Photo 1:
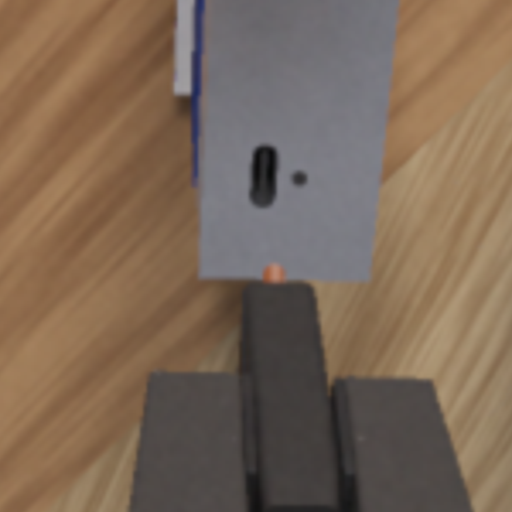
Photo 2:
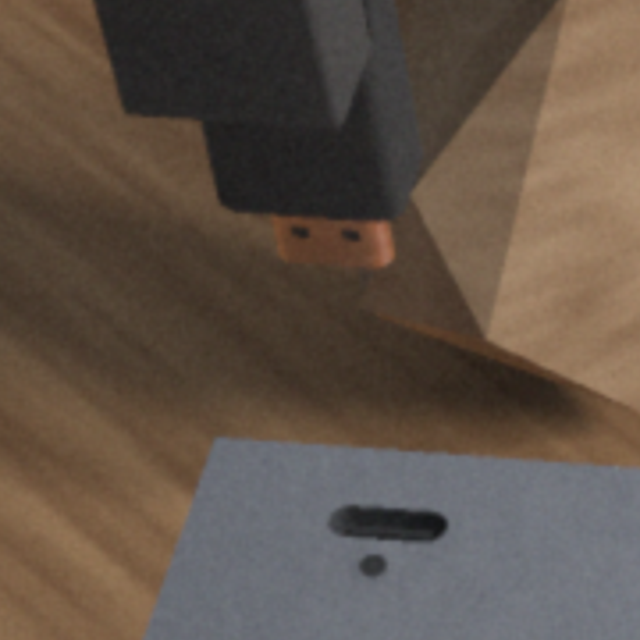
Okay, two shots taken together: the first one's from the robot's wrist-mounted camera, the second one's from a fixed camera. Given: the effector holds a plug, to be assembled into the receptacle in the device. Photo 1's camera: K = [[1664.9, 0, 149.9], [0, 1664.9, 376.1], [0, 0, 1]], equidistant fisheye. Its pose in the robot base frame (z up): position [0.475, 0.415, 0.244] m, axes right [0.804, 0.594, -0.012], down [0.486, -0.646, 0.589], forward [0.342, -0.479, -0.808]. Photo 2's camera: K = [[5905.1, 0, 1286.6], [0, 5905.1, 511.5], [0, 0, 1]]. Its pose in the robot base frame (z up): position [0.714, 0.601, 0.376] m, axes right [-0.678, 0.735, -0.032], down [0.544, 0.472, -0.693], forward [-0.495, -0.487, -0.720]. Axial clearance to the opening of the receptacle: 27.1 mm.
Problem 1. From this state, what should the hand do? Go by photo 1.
It's lined up and straight, so push it straight in.

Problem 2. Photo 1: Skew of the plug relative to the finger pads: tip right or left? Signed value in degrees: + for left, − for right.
1
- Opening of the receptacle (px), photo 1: (263, 176)
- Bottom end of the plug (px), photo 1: (272, 295)
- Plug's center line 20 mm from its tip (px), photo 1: (283, 404)
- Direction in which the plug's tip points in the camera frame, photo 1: [0.00, -0.59, 0.81]
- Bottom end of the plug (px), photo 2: (337, 255)
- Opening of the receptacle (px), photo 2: (388, 524)
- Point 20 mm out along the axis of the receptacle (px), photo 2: (348, 330)
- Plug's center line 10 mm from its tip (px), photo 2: (315, 151)
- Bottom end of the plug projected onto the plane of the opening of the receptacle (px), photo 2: (391, 521)
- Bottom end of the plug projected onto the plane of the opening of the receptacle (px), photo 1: (261, 175)

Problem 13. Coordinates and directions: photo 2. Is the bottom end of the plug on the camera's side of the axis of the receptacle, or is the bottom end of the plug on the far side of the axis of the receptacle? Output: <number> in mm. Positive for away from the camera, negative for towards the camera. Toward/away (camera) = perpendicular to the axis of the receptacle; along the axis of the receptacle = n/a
0.2
